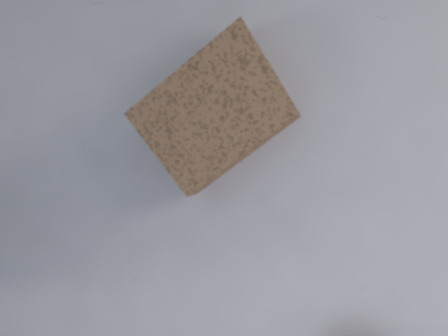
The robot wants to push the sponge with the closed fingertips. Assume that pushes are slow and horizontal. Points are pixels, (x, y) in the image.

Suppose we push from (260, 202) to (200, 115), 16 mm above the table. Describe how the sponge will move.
It slides, and turns clockwise by about 30° (seen from above).
